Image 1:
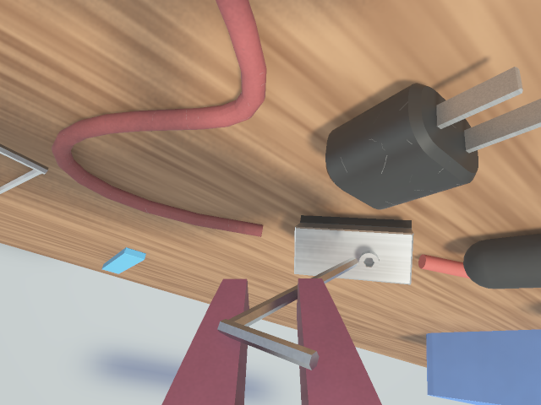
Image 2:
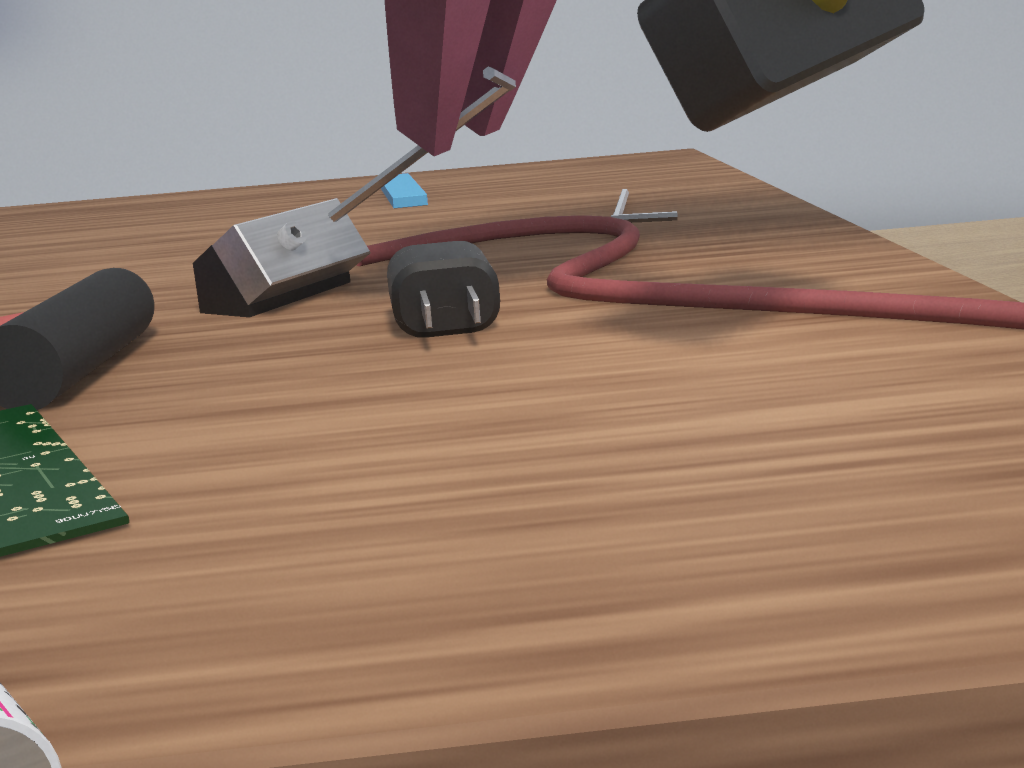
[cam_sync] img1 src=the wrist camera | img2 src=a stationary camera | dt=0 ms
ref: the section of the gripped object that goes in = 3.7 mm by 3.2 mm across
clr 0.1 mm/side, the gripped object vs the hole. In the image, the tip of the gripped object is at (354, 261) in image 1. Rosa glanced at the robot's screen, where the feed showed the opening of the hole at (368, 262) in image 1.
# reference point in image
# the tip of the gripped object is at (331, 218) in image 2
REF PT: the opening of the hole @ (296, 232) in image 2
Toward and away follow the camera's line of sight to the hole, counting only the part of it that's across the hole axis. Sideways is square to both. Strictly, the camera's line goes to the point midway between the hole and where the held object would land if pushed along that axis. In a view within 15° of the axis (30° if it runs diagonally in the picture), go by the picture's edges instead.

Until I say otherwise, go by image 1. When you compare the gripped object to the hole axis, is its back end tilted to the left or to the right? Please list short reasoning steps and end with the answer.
Tip at (354, 261)
50 mm back along its center line: (275, 303)
If it were straight, that would be at (341, 310)
The difference has a component of 69.4 px to the left
At about 3.73 px/mm, that's 69.4 / 3.73 = 18.6 mm
Its back end leans asin(18.6 / 50) = 22° that way, so its tip points to the right
Answer: Left
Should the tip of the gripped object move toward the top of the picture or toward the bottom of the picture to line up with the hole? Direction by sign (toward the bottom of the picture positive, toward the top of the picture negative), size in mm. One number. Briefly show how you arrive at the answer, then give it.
Tip at (354, 261), hole at (368, 262)
Gap along the axis ≈ 10.6 mm
Pushed straight in, it lands at (355, 255)
Its miss has a component of 6.3 px toward the top of the picture
Scale that way ≈ 2.38 px/mm
Offset = 6.3 / 2.38 = 2.6 mm
Answer: 2.6
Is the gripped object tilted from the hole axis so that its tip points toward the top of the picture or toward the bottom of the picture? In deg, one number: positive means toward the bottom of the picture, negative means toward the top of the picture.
-2
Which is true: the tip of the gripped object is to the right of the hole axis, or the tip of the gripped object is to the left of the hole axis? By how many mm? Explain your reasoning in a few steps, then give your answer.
Tip at (354, 261), hole at (368, 262)
Gap along the axis ≈ 10.6 mm
Pushed straight in, it lands at (355, 255)
Its miss has a component of 13.2 px to the left
Scale that way ≈ 2.51 px/mm
Offset = 13.2 / 2.51 = 5.3 mm
Answer: Left, 5.3 mm
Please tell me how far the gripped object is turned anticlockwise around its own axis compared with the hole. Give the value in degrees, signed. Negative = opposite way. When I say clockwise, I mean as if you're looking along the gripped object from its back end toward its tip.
1
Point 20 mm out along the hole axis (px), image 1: (367, 276)
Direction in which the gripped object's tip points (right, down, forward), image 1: [0.62, -0.12, 0.78]
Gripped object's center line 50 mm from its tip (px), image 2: (459, 120)
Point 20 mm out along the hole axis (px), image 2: (334, 197)
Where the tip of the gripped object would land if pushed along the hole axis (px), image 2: (311, 235)
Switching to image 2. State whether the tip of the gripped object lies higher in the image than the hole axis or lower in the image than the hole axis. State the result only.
Lower
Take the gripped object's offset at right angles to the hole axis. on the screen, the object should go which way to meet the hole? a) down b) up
b
